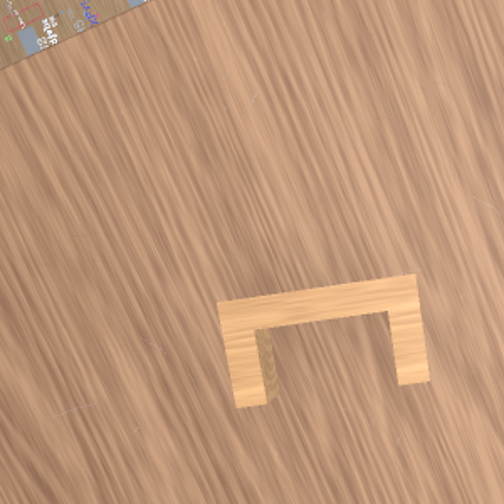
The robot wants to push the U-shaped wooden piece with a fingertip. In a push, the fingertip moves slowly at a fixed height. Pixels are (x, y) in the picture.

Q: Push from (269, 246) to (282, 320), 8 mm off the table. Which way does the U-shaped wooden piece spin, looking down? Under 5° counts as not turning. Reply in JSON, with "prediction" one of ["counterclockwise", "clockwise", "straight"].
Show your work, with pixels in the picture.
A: In the picture, it goes mostly down.
The center of mass is at (325, 325).
The push's line passes left of the center of mass.
Pushing down, left of the center of mass, turns it counterclockwise.
Answer: {"prediction": "counterclockwise"}
